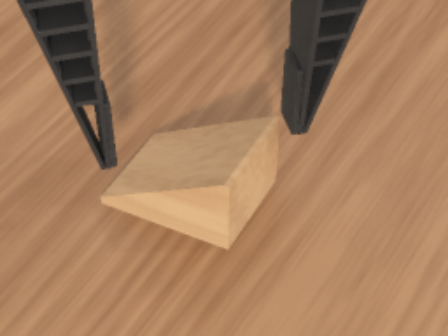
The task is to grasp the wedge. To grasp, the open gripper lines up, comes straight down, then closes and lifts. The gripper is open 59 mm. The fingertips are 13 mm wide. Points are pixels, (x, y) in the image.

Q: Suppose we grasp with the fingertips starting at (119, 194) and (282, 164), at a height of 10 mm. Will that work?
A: No.
